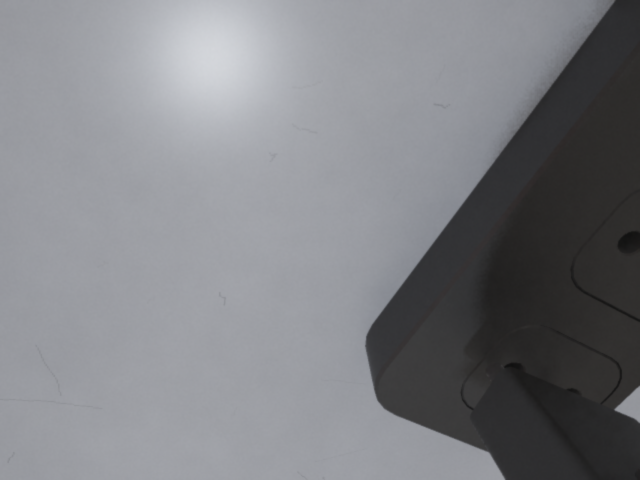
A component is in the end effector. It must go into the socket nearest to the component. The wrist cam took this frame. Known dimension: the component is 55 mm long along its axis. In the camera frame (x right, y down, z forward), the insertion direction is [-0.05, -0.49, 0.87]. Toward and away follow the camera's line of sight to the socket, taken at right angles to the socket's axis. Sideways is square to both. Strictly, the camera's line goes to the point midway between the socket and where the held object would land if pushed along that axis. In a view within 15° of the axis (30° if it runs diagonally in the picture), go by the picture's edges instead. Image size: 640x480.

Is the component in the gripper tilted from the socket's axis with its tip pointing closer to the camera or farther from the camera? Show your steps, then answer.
If it were straight, the component would be seen about 47° from end-on
It's seen about 42° from end-on
Its tail end leans 47 - 42 = 5° closer to the camera, so its tip points farther from the camera
=> Farther
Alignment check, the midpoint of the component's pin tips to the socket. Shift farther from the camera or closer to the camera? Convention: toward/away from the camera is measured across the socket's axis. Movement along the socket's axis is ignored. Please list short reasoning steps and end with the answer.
Tip at (523, 381), socket at (541, 385)
Gap along the axis ≈ 2.1 mm
Pushed straight in, it lands at (520, 375)
Its miss has a component of 17.3 px closer to the camera
Scale that way ≈ 2.84 px/mm
Offset = 17.3 / 2.84 = 6.1 mm
=> Farther
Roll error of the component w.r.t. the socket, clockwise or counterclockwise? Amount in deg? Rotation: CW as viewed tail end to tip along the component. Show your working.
Across its tip, its midline runs from (519, 387) to (528, 374)
Matched to the socket, that would run from (518, 387) to (528, 374)
So it's rolled about 2° counterclockwise
=> Counterclockwise, 2°
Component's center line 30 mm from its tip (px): (589, 462)
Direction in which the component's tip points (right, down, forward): [-0.13, -0.36, 0.93]
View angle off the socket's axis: 48°
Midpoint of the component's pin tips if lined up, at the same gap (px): (544, 390)
